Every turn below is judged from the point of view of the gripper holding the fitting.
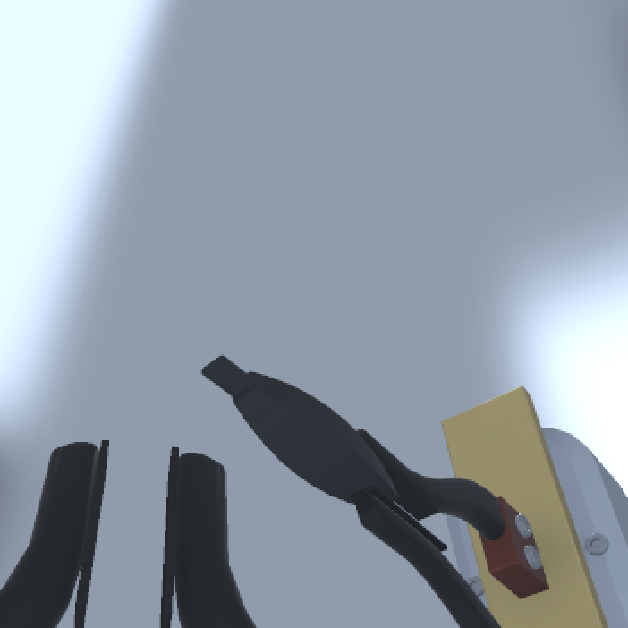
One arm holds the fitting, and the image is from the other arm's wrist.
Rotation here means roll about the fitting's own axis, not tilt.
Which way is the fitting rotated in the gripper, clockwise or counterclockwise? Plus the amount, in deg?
9° clockwise

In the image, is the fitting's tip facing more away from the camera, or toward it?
Toward
